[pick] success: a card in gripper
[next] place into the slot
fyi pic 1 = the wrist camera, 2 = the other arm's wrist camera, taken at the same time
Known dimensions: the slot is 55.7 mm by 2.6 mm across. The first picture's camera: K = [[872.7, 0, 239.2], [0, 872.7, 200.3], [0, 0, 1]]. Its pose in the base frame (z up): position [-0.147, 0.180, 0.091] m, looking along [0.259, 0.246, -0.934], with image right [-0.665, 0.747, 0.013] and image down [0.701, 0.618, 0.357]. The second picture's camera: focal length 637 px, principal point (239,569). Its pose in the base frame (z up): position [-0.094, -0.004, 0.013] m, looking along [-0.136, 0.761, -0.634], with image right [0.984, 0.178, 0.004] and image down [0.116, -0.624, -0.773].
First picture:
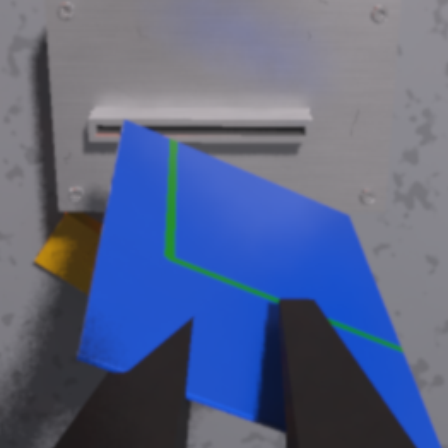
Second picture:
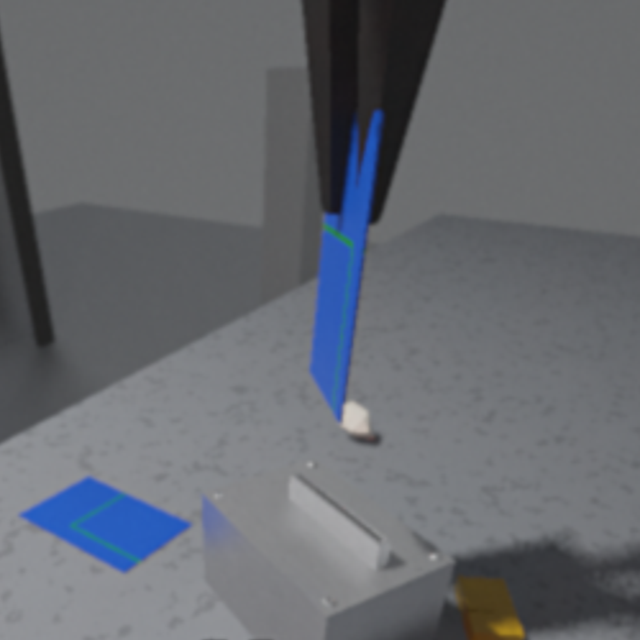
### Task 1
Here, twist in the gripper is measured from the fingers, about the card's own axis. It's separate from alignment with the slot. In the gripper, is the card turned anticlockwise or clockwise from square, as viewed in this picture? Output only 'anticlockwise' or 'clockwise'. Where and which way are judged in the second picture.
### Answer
clockwise

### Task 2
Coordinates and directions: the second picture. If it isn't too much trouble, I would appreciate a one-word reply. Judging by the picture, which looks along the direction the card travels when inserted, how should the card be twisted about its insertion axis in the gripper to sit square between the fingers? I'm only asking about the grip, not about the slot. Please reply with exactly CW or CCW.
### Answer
CCW

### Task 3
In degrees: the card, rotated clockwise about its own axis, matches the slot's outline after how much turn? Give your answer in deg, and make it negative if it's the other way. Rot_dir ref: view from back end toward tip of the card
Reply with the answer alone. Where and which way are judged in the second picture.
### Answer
-25

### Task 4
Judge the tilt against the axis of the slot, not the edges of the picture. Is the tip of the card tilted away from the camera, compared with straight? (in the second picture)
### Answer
No

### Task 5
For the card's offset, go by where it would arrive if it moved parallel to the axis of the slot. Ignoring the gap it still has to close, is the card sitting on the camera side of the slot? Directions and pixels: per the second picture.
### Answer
No

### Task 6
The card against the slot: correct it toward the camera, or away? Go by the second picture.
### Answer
toward the camera
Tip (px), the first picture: (239,170)
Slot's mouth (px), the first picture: (200,130)
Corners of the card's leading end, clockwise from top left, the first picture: (130,121), (343,212), (341,215), (128,124)
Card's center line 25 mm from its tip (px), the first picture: (246,220)
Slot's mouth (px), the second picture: (337,505)
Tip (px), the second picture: (324,396)
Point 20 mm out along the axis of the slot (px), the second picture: (342,462)
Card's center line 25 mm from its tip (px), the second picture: (332,326)
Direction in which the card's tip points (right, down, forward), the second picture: [-0.03, 0.82, 0.58]
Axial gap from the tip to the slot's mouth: 44.4 mm
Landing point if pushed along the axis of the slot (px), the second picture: (314,497)
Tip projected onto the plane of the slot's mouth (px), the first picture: (237,115)

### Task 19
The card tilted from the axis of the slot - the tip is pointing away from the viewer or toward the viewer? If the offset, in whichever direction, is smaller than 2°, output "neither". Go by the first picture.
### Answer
Toward
